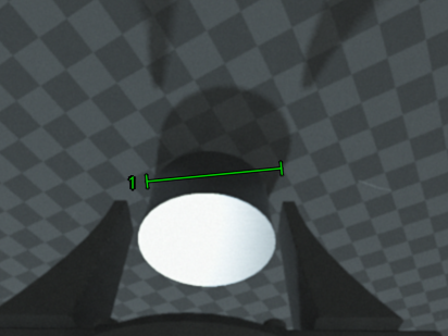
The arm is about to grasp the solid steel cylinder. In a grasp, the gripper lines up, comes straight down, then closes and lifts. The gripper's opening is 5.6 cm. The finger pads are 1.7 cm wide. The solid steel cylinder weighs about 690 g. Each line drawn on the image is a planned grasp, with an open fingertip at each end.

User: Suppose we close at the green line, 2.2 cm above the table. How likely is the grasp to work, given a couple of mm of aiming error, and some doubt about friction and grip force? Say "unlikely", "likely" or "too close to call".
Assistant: unlikely
